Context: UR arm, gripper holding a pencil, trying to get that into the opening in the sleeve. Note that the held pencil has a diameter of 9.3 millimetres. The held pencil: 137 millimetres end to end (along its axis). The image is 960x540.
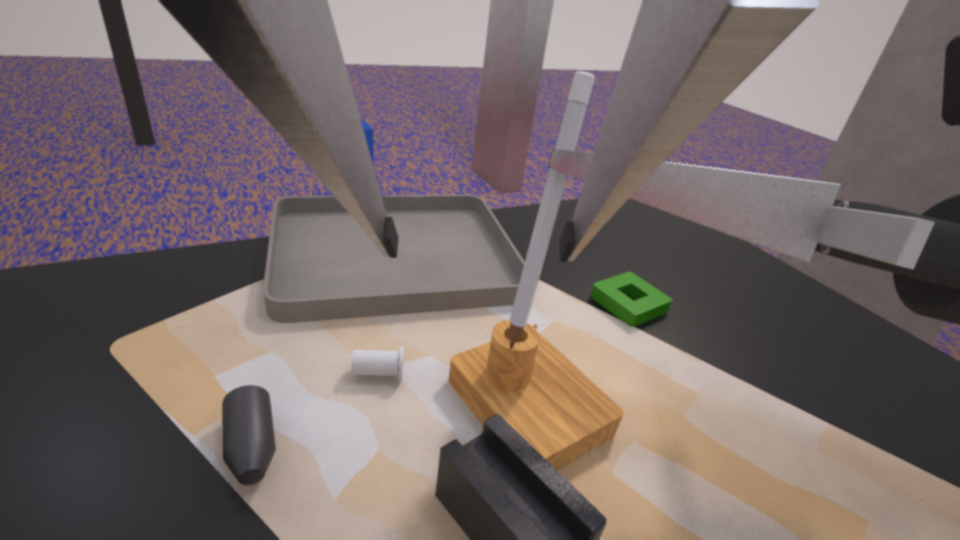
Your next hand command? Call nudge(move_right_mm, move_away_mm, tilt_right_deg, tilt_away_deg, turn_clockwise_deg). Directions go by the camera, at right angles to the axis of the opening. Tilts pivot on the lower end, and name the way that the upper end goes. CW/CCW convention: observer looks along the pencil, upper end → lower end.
nudge(1.2, 12.6, -4, -20, 0)

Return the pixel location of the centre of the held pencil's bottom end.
[510, 348]

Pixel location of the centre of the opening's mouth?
[516, 334]

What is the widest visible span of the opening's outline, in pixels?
24

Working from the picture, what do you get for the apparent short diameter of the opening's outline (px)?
15

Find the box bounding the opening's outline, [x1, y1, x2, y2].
[504, 326, 528, 342]

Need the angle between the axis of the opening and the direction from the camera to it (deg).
51

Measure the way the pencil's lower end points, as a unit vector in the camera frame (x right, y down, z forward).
[-0.23, 0.94, 0.23]

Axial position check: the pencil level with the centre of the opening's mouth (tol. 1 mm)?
Yes

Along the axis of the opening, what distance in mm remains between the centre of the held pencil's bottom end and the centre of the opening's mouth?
0.3 mm

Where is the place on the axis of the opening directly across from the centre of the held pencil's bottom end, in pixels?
[516, 334]

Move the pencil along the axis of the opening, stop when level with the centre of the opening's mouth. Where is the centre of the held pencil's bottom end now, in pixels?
[510, 349]

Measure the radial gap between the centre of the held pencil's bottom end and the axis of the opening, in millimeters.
12.6
